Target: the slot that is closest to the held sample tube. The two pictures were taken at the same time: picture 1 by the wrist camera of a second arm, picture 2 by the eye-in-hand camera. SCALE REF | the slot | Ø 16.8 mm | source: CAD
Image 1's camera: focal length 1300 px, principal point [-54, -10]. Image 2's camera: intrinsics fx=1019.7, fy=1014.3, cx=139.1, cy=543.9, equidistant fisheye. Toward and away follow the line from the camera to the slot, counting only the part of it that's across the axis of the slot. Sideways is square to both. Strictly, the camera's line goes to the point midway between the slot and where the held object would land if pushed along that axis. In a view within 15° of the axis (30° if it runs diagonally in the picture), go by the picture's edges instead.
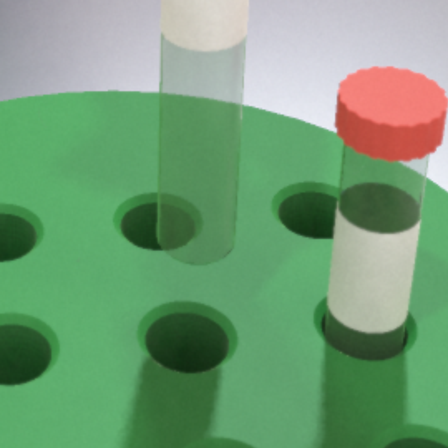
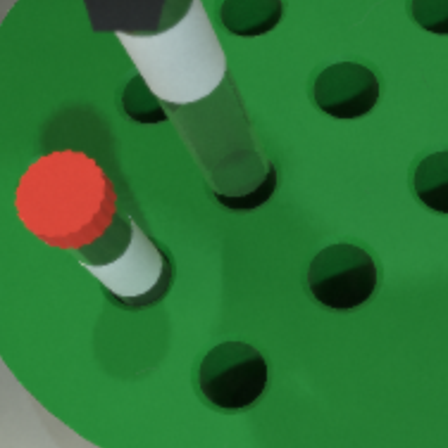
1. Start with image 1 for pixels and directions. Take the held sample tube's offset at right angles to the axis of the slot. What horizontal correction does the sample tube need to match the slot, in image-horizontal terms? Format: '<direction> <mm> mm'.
left 1 mm
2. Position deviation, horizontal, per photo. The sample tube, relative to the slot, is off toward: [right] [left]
Right
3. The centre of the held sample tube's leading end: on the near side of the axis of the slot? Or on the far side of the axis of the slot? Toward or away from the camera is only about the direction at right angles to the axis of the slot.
Far side
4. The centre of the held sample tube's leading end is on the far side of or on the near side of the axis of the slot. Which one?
Far side
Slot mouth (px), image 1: [187, 336]
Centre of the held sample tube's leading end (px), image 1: [195, 241]
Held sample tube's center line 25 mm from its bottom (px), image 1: [199, 139]
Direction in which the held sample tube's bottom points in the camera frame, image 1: [0.07, 0.86, 0.50]
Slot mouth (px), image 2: [242, 177]
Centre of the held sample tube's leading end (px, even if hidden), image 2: [236, 168]
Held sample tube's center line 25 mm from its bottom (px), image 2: [213, 122]
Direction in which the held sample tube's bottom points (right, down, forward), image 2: [0.28, 0.04, 0.96]
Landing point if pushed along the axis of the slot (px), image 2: [251, 198]
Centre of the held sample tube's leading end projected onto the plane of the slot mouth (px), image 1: [193, 314]
